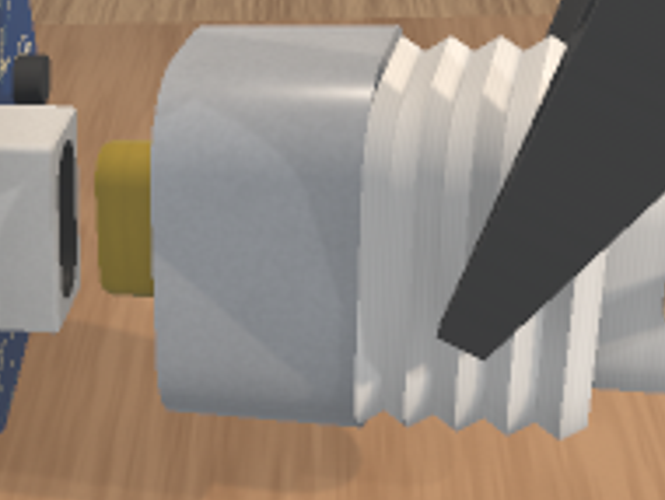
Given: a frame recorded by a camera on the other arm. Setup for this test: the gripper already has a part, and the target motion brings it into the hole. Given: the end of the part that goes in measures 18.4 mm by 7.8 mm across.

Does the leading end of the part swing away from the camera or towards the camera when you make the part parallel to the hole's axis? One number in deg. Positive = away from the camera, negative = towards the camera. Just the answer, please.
-5.0

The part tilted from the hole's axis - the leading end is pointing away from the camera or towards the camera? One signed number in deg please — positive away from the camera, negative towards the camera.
+5.0

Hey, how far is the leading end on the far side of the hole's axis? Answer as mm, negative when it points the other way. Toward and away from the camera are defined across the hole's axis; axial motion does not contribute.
-3

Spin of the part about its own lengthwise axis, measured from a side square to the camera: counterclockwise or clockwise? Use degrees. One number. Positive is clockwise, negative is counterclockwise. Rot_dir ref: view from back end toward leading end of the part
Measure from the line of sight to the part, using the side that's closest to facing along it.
-22.9
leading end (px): (106, 218)
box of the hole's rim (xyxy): [59, 144, 75, 294]
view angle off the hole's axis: 78.3°

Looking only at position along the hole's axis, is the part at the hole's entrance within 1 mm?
no
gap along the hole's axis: 5 mm
